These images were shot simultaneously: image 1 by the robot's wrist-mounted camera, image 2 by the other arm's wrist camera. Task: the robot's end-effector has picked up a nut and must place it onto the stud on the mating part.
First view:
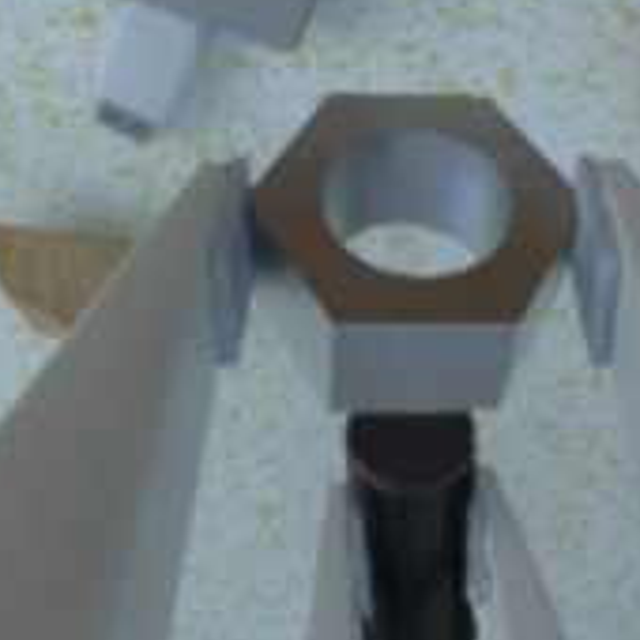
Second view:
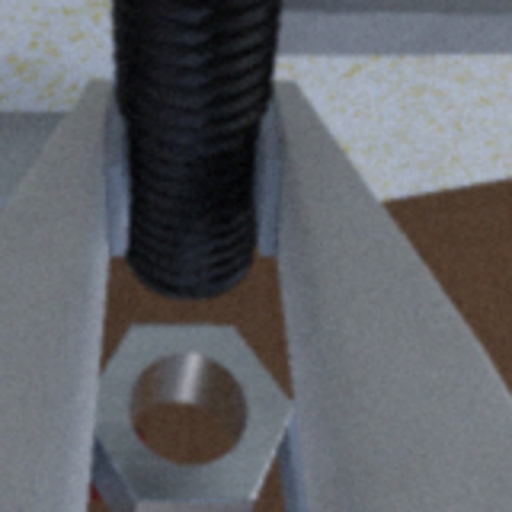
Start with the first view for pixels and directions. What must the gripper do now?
Tilt the nut's tail end 5° left, pivoting on its leading end. Shift the nut 5 mm to the far side. Then guide it straight on.
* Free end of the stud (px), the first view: x=410, y=430
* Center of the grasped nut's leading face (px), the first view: x=405, y=291
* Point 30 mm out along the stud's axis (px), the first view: x=408, y=333
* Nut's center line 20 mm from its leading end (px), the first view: x=417, y=201
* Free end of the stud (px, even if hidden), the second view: x=188, y=246
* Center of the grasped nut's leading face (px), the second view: x=188, y=407
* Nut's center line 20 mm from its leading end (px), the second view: x=178, y=452
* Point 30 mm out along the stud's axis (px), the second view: x=185, y=338
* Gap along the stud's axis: 48 mm
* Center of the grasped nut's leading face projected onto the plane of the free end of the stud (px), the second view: x=194, y=270
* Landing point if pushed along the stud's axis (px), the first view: x=408, y=456
